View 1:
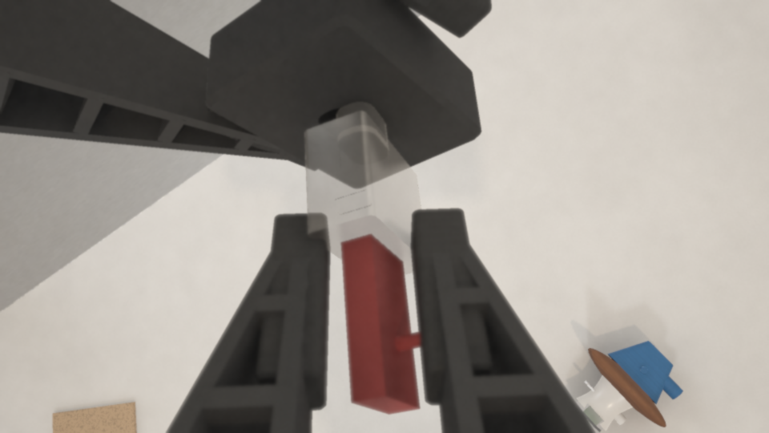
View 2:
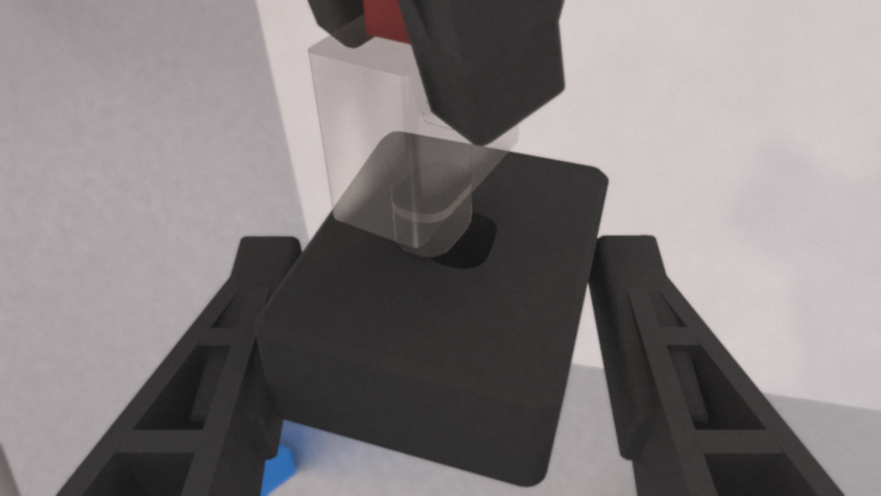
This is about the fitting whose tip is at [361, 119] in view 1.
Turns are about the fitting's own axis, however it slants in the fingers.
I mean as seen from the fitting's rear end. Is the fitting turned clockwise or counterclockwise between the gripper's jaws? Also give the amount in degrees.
Counterclockwise, 24°
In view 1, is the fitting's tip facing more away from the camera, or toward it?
Away
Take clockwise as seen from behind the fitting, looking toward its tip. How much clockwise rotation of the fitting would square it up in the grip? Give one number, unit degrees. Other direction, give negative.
24
